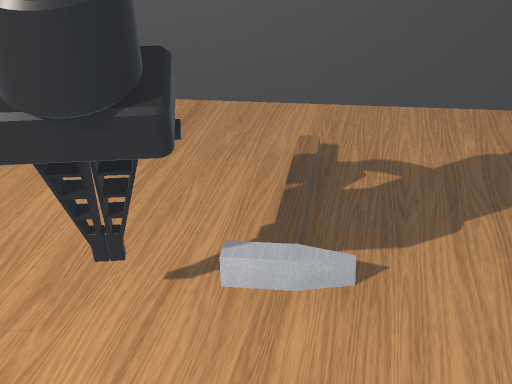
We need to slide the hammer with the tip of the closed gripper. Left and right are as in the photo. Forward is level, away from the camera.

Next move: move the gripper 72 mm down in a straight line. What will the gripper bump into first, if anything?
The table
